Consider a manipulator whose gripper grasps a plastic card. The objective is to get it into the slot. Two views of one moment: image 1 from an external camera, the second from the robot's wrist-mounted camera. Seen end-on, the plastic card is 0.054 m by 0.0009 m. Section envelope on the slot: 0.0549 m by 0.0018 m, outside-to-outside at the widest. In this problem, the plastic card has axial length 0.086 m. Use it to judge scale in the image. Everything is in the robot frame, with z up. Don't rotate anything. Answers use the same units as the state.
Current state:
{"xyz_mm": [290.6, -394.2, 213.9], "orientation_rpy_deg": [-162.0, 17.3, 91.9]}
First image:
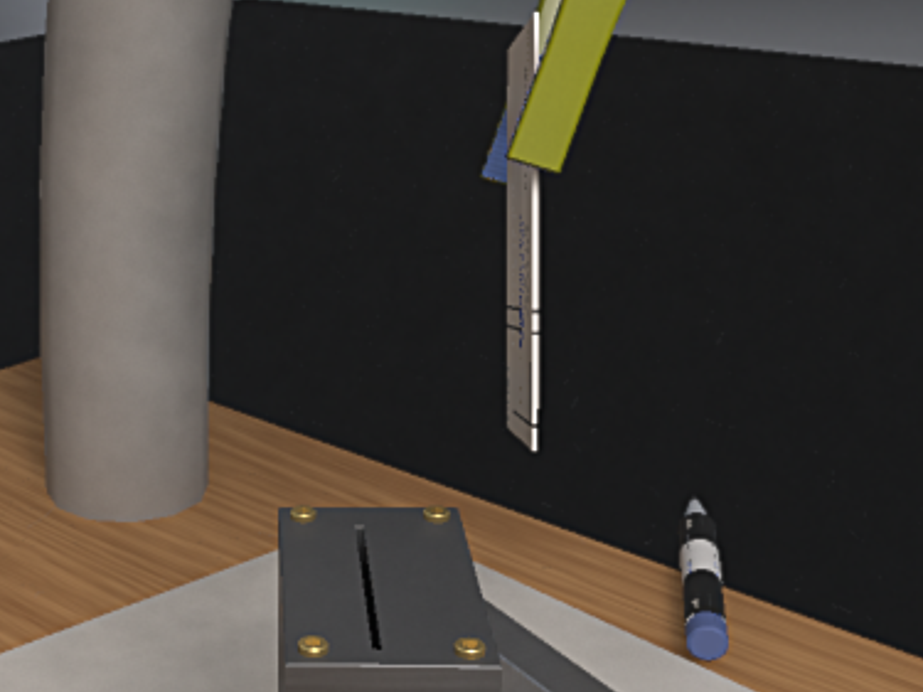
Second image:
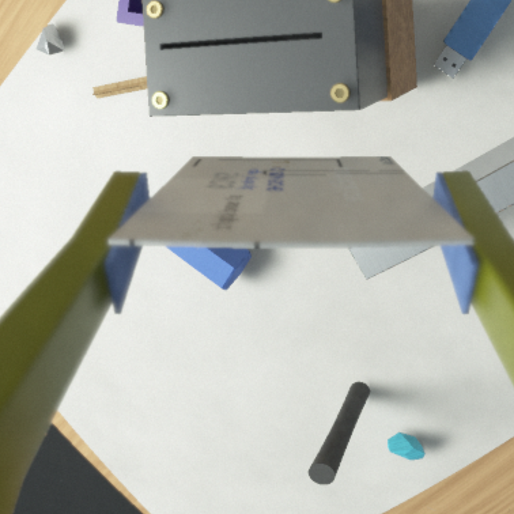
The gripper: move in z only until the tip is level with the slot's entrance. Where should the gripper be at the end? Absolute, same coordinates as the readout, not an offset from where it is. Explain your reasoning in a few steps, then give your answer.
Now at [290.6, -394.2, 213.9]
Move by [0.0, 0.0, -23.2]
x: 290.6 + 0.0 = 290.6
y: -394.2 + 0.0 = -394.2
z: 213.9 - 23.2 = 190.7
Answer: [290.6, -394.2, 190.7]
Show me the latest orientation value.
[-162.0, 17.3, 91.9]
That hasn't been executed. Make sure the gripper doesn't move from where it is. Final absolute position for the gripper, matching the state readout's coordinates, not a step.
[290.6, -394.2, 213.9]
